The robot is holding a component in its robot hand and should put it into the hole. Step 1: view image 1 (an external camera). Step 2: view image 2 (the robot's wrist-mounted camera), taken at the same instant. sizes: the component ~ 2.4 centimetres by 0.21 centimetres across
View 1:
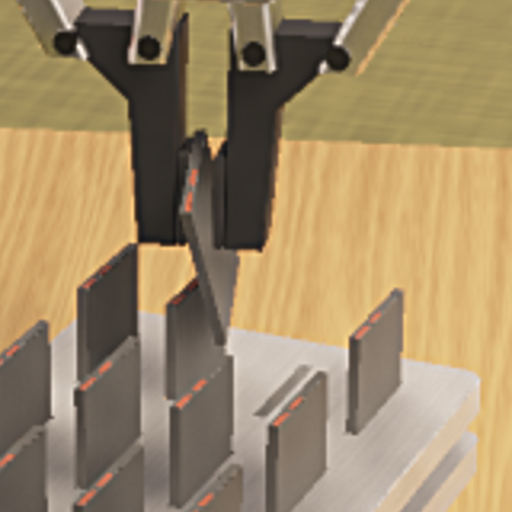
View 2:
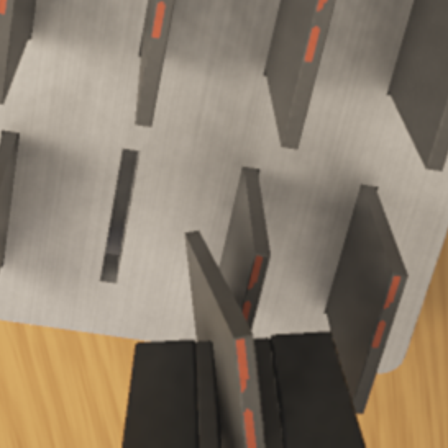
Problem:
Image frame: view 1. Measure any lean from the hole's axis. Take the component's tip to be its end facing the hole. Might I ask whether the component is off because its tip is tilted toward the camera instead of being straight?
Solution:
No

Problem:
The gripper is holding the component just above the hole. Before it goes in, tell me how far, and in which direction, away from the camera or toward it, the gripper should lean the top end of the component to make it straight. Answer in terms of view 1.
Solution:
16 degrees, away from the camera

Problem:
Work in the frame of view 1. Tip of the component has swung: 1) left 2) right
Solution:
2

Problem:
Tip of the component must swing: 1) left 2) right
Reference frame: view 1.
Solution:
1

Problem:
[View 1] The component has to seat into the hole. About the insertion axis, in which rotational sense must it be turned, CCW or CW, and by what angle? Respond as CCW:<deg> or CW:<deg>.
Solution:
CW:15

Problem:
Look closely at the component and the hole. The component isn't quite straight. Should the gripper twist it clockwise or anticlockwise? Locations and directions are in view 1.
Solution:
clockwise

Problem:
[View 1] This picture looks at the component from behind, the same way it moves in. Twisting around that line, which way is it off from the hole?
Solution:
Counterclockwise.

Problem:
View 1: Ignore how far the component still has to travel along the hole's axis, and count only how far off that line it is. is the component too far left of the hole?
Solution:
yes

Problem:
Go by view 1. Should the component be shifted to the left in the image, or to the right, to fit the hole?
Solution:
It should be shifted to the right.

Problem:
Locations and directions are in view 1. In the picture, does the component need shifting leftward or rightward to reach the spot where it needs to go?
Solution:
It needs shifting rightward.

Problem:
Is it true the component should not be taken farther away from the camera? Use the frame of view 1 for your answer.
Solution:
Yes
